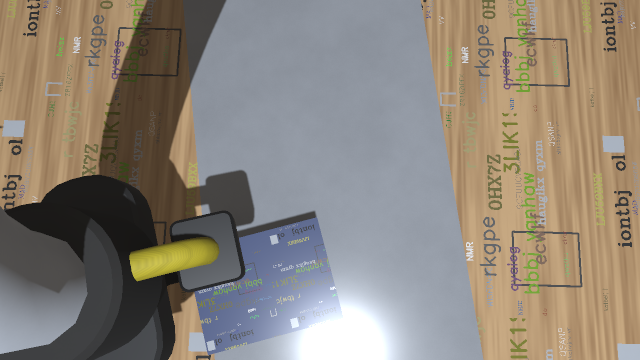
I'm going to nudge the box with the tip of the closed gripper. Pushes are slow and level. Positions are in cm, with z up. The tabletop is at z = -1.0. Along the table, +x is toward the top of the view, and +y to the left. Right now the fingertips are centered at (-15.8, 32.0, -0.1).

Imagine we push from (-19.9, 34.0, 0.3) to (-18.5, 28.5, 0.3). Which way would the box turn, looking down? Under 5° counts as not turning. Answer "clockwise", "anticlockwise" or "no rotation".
no rotation
